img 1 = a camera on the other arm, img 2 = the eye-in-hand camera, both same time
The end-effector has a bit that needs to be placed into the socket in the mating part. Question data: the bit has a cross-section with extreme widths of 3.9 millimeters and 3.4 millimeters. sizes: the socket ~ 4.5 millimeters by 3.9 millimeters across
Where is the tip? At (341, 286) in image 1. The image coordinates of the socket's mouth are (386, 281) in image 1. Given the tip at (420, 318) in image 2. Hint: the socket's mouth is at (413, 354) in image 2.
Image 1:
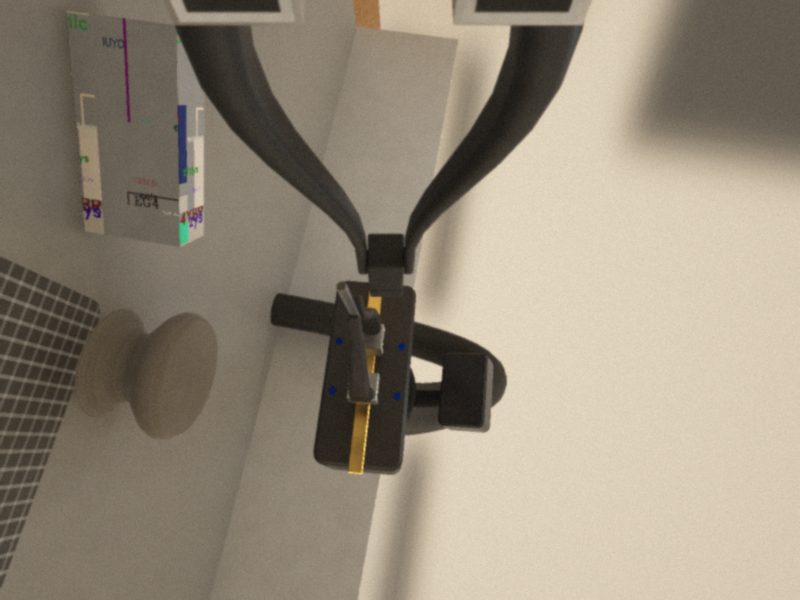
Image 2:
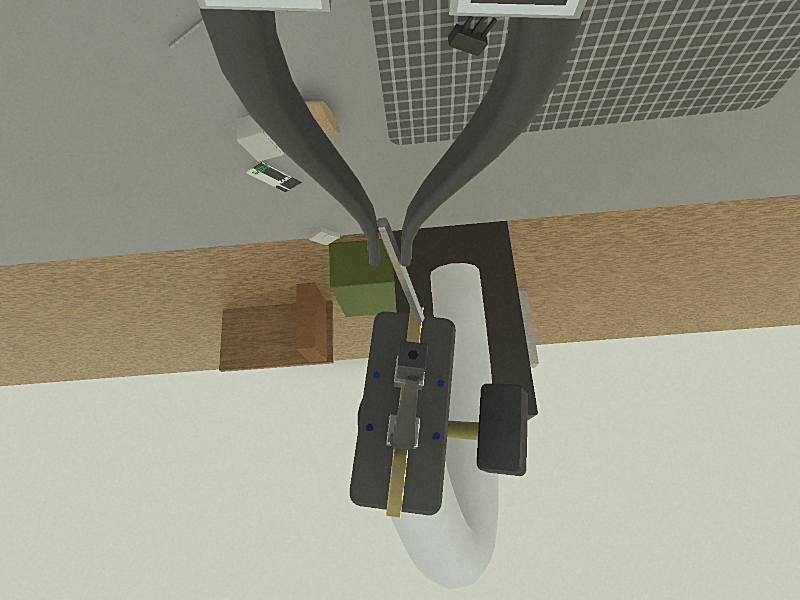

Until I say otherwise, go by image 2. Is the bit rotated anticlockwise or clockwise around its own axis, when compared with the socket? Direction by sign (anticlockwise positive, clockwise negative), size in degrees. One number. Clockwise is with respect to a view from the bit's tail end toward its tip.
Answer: 5
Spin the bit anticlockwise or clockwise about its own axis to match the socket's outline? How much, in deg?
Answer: clockwise, 5°
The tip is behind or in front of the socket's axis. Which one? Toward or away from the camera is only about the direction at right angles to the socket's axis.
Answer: behind
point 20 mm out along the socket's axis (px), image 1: (386, 302)
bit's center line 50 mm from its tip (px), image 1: (352, 309)
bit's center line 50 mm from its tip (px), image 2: (399, 267)
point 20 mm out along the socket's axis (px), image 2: (415, 341)
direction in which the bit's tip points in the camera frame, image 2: [0.18, 0.38, 0.90]
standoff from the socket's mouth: 1 mm
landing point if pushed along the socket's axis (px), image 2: (419, 319)
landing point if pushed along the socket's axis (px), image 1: (340, 284)
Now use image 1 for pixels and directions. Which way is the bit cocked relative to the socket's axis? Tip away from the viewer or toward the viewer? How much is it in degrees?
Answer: toward, 11°
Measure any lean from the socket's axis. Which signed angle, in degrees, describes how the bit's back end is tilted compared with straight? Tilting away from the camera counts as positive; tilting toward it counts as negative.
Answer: +11°
